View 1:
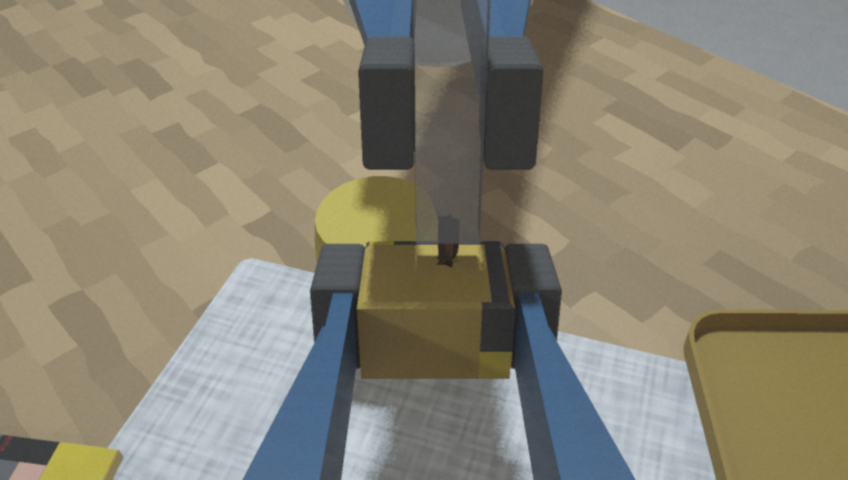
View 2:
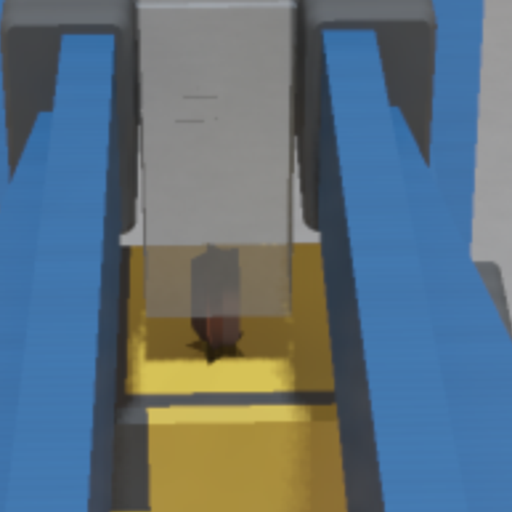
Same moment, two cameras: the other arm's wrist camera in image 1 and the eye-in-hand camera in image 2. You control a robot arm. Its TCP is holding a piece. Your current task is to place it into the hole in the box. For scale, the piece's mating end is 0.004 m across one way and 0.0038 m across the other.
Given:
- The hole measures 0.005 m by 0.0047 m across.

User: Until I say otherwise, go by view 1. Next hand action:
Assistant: It's lined up and straight, so slide it straight in.
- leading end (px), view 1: (446, 257)
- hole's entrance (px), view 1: (446, 260)
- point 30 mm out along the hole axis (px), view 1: (449, 103)
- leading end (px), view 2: (218, 339)
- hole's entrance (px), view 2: (218, 345)
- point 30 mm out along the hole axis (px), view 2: (215, 17)
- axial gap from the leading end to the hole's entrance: 1 mm
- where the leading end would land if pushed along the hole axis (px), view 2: (218, 345)
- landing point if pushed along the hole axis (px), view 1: (446, 260)
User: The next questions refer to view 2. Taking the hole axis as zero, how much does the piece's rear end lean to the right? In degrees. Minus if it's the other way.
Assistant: 0
